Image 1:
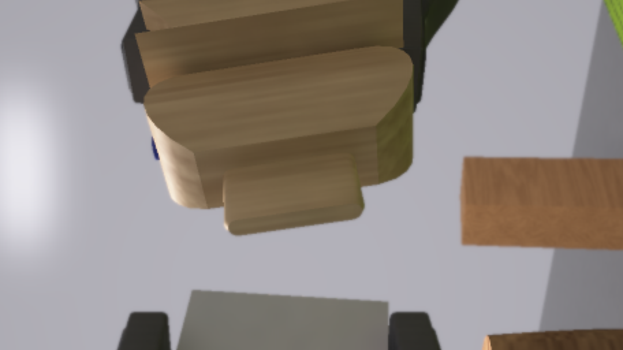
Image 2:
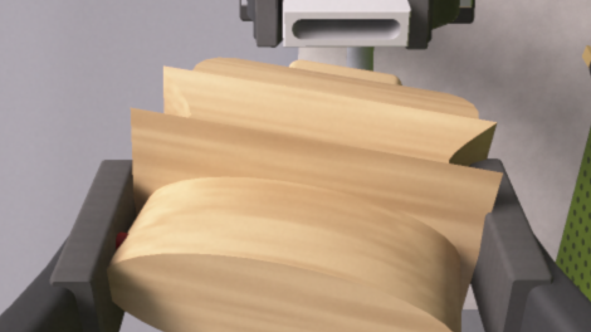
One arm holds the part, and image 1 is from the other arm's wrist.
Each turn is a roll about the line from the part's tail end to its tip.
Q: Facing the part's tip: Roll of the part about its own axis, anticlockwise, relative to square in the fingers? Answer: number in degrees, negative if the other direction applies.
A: 6

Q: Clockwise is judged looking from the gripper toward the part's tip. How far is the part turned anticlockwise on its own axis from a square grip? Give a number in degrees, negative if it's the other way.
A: -6

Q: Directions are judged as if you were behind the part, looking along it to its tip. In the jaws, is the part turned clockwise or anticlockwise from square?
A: clockwise

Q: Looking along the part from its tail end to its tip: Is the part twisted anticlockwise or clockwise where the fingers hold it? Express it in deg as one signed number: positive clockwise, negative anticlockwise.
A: 6
